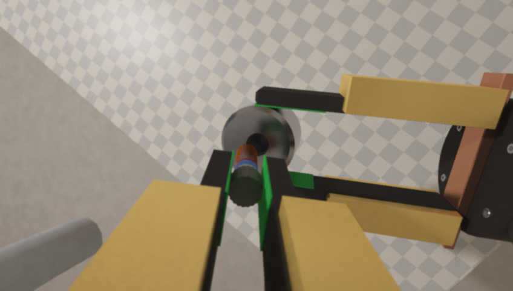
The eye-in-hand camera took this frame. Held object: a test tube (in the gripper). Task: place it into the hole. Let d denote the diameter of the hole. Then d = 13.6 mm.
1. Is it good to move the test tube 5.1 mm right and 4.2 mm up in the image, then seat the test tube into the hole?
Not yet. Tilt the test tube's rear end 17° left and 3° up in the image, pivoting on its tip. Then make that move, and guide it straight in.
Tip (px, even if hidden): x=246, y=153
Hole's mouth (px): x=257, y=144
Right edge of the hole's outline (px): x=268, y=145
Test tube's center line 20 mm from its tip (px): x=246, y=166
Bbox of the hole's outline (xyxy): [246, 133, 268, 155]
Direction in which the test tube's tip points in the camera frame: [-0.01, -0.33, 0.95]
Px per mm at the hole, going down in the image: 1.7
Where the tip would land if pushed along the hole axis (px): x=249, y=151
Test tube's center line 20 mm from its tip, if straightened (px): x=234, y=164
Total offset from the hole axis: 6.6 mm
